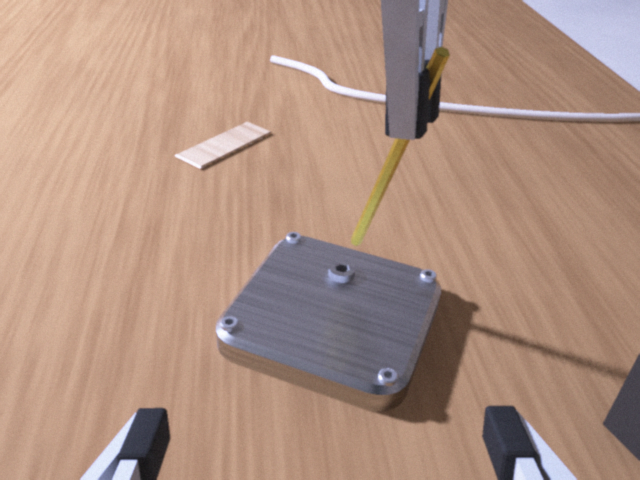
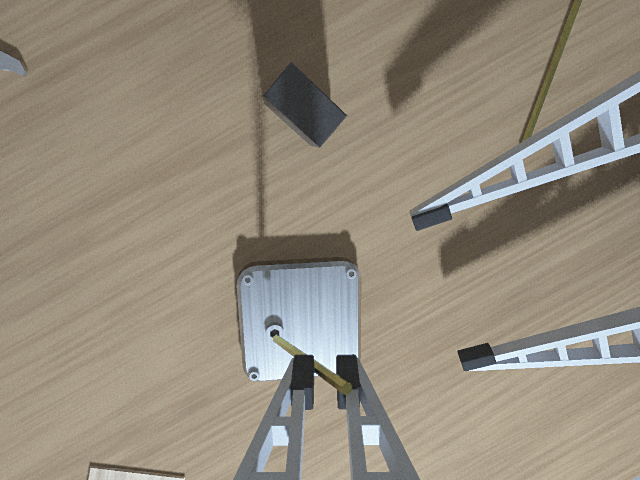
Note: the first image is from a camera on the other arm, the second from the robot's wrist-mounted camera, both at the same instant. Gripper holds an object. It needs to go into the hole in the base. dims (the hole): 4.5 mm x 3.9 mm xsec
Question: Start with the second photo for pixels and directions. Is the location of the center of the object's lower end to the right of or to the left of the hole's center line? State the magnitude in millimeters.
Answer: Right, 1 mm
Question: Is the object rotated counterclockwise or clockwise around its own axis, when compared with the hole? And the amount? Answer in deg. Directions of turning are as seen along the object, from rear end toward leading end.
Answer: Can't tell exactly from this view: somewhere between 8 degrees clockwise and 23 degrees counterclockwise. I'd look again from closer, or from another side.
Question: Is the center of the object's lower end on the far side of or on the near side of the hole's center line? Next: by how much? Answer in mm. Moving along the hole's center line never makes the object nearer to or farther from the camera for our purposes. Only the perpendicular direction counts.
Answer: Near side, 4 mm
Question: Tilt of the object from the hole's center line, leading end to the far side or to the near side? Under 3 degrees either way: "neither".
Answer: Far side
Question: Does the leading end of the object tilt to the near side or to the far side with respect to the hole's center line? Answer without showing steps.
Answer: Far side
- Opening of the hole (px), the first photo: (342, 267)
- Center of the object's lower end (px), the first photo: (355, 241)
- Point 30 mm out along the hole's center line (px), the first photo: (349, 190)
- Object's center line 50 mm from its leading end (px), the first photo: (405, 132)
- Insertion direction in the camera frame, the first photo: [-0.05, 0.80, 0.59]
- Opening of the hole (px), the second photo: (274, 333)
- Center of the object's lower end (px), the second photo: (276, 338)
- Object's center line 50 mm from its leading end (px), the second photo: (314, 366)
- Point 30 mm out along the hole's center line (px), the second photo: (276, 367)
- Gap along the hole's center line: 12 mm
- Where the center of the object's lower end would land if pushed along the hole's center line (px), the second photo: (275, 326)
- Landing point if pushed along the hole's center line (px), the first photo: (352, 271)
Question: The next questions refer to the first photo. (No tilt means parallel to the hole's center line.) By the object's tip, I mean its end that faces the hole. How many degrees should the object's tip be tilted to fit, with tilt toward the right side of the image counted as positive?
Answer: 11°
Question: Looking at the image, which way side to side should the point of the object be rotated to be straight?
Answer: Right
